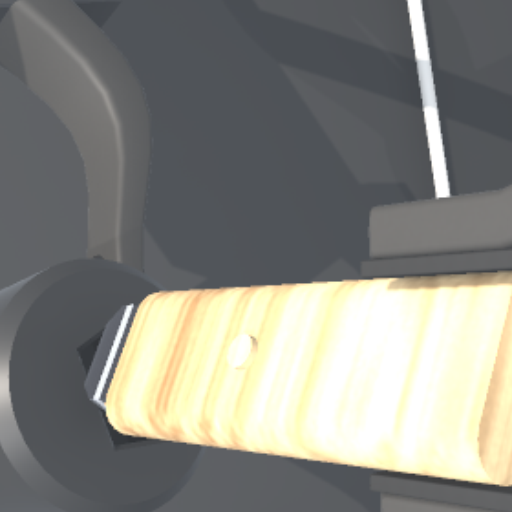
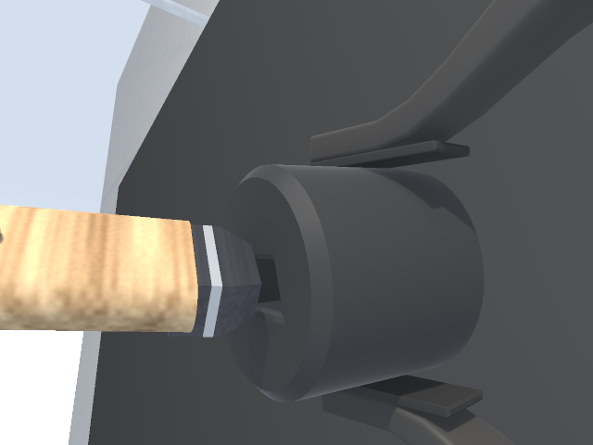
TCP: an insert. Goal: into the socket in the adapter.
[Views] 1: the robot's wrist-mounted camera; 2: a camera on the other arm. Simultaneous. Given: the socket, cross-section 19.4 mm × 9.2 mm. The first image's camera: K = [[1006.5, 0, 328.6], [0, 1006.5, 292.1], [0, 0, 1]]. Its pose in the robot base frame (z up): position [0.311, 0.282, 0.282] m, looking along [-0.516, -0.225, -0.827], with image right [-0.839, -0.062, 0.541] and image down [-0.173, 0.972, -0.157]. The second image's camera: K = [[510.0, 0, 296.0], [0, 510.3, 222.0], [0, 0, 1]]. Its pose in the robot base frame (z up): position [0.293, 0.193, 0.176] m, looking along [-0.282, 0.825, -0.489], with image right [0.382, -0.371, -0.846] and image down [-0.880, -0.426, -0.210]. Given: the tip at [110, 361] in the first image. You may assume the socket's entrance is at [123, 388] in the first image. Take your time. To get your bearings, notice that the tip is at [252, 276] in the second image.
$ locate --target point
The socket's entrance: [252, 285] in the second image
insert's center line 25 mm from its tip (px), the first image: [209, 364]
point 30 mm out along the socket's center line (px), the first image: [252, 350]
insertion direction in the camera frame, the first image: [-0.71, 0.23, 0.67]
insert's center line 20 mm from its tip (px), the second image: [123, 269]
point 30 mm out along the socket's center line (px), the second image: [63, 304]
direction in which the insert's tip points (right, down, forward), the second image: [0.93, 0.09, 0.35]
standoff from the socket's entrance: 2 mm
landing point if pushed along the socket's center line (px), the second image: [264, 275]
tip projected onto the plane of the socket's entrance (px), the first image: [102, 363]

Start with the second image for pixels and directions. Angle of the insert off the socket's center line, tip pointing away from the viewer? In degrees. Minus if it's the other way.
-9

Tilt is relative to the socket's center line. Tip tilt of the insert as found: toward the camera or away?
As found, the tip is tilted 9° toward the camera.

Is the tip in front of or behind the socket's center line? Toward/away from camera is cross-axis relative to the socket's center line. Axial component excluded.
in front

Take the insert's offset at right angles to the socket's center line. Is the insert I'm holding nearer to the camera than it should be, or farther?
It's nearer than it should be.

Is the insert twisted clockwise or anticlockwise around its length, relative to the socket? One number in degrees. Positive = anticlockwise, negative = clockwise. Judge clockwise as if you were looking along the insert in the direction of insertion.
-40

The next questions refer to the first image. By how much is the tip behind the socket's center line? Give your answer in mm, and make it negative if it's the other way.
-2
